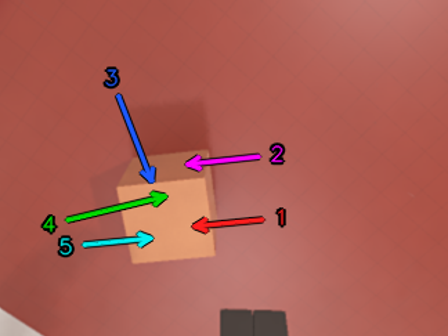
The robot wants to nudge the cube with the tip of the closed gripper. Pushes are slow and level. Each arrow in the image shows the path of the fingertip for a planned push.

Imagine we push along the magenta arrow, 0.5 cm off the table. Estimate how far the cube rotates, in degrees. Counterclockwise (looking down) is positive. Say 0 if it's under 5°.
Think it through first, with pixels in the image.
The push goes from (258, 156) to (188, 164).
In the image, it goes mostly left.
The center of mass is at (172, 204). Projected to the push's height, it's at (175, 191).
The push's line passes above the center of mass.
Pushing left, above the center of mass, turns it counterclockwise.
Answer: 12
